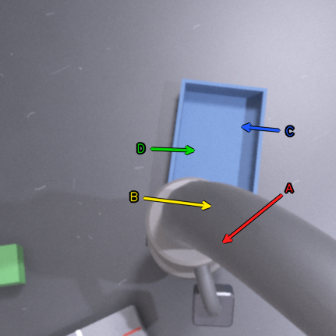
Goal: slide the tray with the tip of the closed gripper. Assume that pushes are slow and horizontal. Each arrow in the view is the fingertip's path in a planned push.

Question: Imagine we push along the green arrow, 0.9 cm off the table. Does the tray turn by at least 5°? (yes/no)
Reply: no
